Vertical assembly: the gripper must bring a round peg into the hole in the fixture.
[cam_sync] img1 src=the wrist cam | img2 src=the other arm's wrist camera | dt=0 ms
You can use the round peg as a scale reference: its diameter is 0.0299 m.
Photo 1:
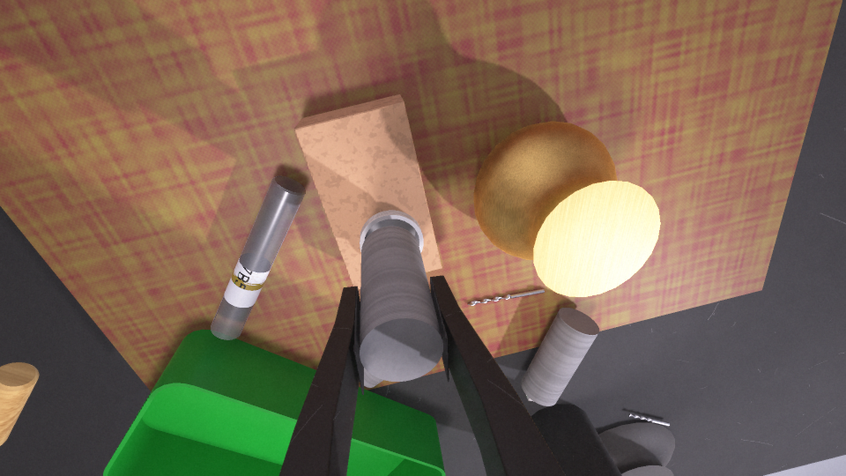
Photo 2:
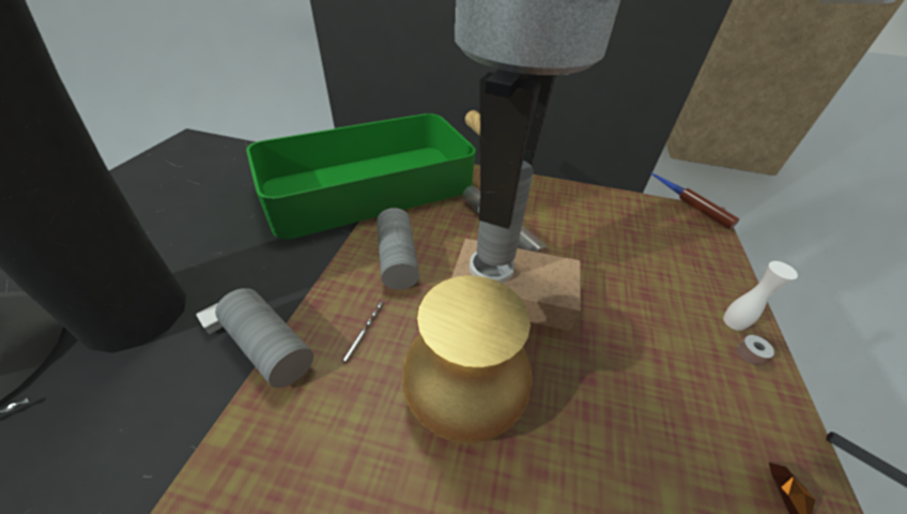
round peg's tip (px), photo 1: [390, 252]
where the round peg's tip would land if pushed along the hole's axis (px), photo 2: [494, 262]
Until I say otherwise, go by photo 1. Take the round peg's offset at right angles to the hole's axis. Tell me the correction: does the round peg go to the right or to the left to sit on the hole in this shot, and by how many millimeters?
To the right, 1.2 millimeters
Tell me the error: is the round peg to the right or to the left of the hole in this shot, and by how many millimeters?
To the left, 1.2 millimeters
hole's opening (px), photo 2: [492, 262]
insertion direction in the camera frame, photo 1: [-0.13, -0.46, 0.88]
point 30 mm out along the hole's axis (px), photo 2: [496, 233]
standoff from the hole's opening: 11.0 mm
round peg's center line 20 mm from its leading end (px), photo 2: [499, 231]
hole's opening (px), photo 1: [391, 244]
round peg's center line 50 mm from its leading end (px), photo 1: [397, 313]
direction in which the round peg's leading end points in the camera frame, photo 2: [-0.05, 0.71, 0.70]
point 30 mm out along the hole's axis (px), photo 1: [395, 274]
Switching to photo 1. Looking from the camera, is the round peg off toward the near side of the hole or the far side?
Near side
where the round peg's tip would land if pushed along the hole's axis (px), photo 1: [389, 242]
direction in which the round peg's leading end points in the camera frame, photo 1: [-0.13, -0.46, 0.88]
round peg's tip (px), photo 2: [496, 252]
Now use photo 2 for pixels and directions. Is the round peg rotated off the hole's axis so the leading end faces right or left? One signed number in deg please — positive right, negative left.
0
